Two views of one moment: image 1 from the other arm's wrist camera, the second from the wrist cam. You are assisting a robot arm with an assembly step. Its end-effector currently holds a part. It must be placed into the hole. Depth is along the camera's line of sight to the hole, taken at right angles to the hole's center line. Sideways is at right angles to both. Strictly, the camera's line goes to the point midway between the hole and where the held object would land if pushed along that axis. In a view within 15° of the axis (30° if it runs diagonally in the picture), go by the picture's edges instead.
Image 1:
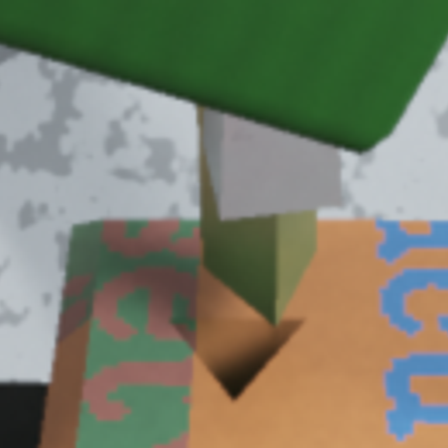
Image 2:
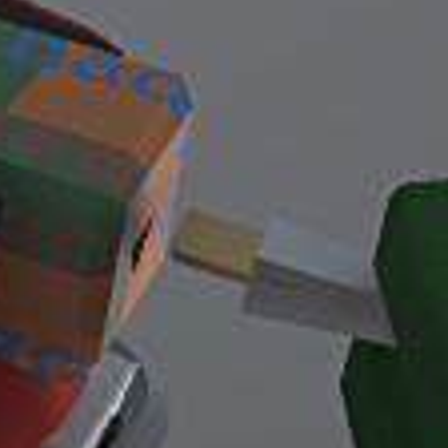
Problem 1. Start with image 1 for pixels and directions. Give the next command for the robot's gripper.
Tilt the part's back end 2° away from the viewer, pivoting on its tip. Twist it 10° clockwise, as seen from its back end. Shift the part 0.0011 m to the left and 0.0009 m toward the viewer. Then guide it straight in.
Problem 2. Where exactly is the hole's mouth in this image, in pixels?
(236, 345)
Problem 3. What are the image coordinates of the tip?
(264, 283)
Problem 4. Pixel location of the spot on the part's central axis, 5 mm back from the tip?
(265, 179)
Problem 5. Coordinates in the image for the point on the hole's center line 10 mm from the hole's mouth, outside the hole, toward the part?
(233, 128)
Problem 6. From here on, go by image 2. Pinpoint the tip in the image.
(176, 238)
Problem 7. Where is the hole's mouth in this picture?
(140, 246)
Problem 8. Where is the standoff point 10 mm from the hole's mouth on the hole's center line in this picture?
(269, 285)
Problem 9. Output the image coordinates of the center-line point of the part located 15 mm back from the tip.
(370, 299)
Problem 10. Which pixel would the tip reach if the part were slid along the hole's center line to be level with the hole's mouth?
(146, 229)
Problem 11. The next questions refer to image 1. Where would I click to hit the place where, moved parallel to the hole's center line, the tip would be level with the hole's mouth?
(264, 330)
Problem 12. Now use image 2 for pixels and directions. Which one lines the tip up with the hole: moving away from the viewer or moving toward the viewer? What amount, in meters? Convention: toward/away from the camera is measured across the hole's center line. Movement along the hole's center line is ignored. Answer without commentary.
Toward, 0.0003 m
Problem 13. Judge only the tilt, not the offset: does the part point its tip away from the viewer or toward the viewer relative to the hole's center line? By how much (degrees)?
Toward, 2°
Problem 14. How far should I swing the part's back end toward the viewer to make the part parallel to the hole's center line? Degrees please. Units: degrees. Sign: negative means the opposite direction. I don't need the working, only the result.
2
